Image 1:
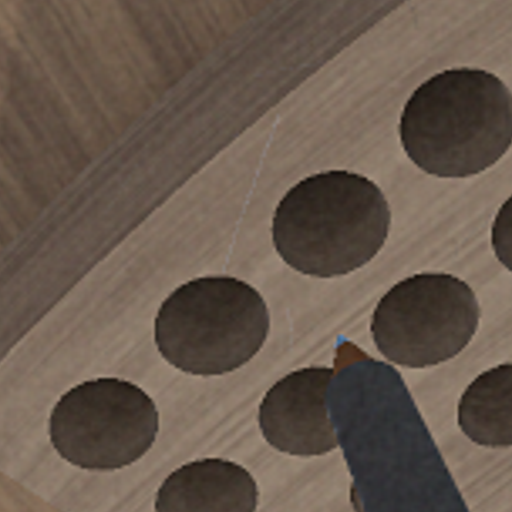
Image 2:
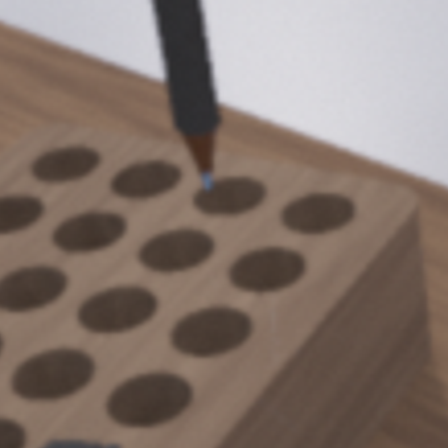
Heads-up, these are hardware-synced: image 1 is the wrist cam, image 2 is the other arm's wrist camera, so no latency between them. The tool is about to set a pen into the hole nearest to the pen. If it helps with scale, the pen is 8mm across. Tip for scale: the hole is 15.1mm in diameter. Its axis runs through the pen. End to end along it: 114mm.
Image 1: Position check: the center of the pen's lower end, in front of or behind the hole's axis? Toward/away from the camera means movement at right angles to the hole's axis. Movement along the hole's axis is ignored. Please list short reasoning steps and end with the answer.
Image 1: leading end at (340, 338), hole at (331, 225)
Image 2: leading end at (208, 187), hole at (211, 331)
Let g be the gap along the axis, d the offset away from image 1's camera, and s the offset to the right in image 1
s ≈ -4.0 mm
In image 1 it looks 11.5 mm out along the axis: 0.45 g + 0.89 d + 0.03 s = 11.5
In image 2 it looks 24.0 mm out along the axis: 0.81 g + 0.49 d - 0.31 s = 24.0
Solving: g = 29.1 mm, d = -1.7 mm
Final answer: in front
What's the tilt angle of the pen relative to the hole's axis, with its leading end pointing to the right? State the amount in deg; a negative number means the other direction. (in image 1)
-1
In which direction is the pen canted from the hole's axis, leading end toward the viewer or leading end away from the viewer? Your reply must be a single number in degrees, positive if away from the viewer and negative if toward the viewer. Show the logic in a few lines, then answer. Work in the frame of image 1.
If it were straight, the pen would be seen about 32° from end-on
It's seen about 29° from end-on
Its rear end leans 32 - 29 = 3° toward the viewer, so its leading end points away from the viewer
Final answer: 3
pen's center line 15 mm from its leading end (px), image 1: (370, 406)
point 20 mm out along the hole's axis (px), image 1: (363, 297)
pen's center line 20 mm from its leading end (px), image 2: (191, 84)
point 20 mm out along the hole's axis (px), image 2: (192, 238)
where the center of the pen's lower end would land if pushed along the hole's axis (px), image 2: (234, 324)
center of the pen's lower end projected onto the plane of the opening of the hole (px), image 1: (297, 226)
